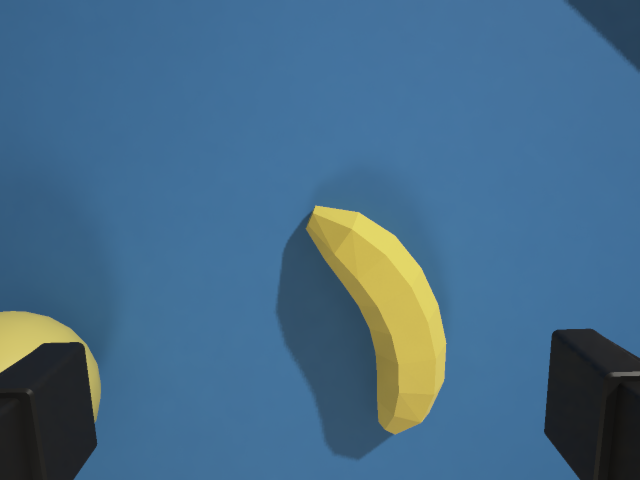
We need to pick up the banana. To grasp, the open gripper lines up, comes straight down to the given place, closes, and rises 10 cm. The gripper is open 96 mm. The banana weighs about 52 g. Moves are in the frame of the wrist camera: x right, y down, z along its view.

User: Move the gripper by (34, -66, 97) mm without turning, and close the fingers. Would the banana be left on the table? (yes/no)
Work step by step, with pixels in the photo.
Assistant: Open fingertips: (284, 158) and (520, 153)
Their height above the table: 11 mm
Way in: clear.
Between the pads: nothing. They close 12 mm to the side of it.
Answer: yes
